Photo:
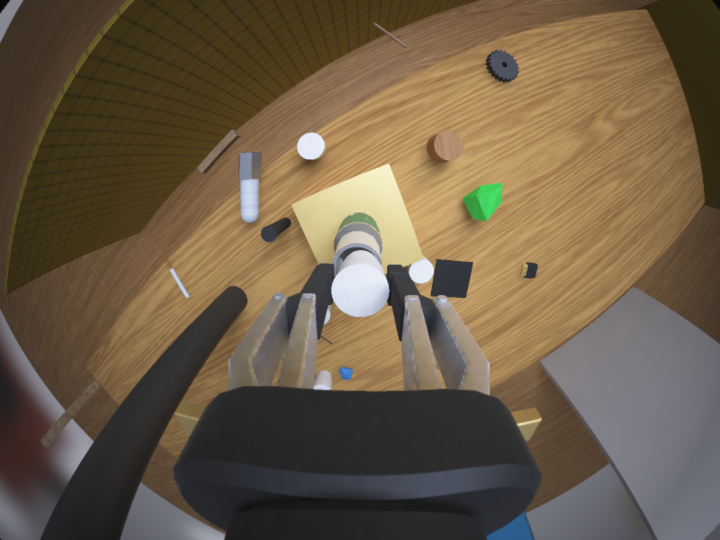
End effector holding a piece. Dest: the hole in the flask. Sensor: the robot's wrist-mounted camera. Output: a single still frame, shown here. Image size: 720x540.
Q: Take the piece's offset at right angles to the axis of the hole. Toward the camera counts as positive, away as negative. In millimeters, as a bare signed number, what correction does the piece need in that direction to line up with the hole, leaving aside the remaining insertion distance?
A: -2.9
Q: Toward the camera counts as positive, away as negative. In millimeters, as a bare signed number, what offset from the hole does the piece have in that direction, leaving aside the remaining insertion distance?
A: 2.9
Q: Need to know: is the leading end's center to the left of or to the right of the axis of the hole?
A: Right
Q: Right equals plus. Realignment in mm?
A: -3.2 mm
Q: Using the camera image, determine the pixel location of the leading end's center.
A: (361, 267)
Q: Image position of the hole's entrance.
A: (356, 267)
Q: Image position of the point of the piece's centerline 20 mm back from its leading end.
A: (360, 276)
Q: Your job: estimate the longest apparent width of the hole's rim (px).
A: 43
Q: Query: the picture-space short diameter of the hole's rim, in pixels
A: 40
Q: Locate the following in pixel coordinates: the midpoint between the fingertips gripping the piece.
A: (360, 279)
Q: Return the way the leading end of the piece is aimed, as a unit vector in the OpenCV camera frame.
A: [0.01, -0.35, 0.94]
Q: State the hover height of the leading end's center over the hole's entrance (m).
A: 0.0082
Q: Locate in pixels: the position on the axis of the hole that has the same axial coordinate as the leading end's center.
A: (356, 271)
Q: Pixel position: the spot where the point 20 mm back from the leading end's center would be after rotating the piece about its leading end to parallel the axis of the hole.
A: (360, 276)
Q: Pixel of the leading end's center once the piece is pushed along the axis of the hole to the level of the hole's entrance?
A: (361, 264)
